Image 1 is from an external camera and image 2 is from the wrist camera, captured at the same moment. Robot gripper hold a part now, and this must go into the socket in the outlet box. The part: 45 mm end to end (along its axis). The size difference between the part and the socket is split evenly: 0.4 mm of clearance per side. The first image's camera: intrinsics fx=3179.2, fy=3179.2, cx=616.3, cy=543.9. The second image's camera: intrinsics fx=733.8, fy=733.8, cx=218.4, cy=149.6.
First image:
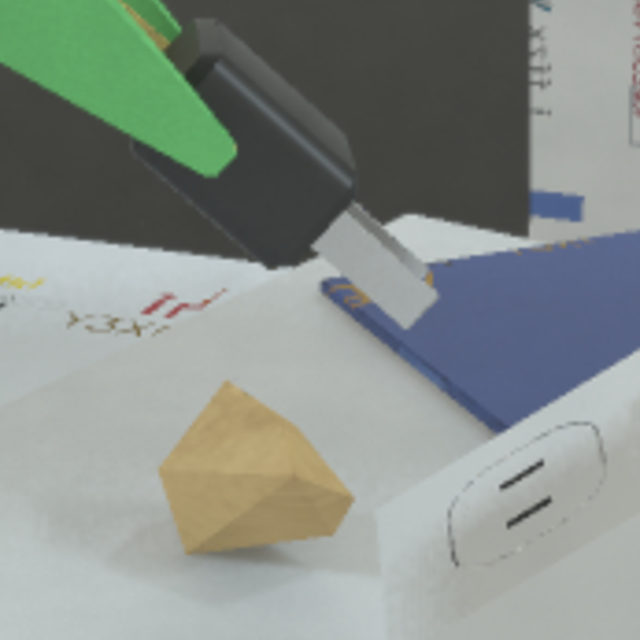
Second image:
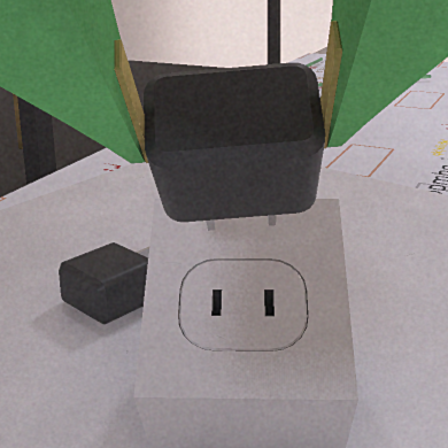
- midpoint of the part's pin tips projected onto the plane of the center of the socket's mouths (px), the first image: [544, 482]
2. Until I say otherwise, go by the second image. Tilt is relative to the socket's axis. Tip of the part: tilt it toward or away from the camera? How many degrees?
Toward, 14°
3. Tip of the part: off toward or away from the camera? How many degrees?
Away, 14°
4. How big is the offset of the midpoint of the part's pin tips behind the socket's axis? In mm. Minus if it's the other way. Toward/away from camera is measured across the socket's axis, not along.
3.1
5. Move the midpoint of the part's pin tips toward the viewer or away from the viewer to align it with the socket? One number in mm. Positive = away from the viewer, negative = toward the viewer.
-3.1
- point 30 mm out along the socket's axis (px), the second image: [240, 232]
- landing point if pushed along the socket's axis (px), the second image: [243, 291]
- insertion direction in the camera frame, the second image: [0.04, 0.65, 0.76]
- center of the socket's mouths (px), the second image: [243, 302]
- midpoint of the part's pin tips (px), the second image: [240, 214]
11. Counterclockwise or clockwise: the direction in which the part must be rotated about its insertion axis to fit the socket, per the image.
clockwise
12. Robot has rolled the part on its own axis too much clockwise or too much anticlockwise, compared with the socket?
anticlockwise
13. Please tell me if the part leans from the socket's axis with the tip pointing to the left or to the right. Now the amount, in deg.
right, 1°
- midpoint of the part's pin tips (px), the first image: [418, 299]
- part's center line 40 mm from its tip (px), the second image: [233, 124]
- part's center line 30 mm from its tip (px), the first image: [251, 151]
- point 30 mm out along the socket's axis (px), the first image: [408, 324]
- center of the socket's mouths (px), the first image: [525, 493]
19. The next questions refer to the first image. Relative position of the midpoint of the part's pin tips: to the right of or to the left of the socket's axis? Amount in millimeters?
right, 3.0 mm
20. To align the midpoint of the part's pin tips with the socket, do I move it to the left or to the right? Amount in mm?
left, 3.0 mm
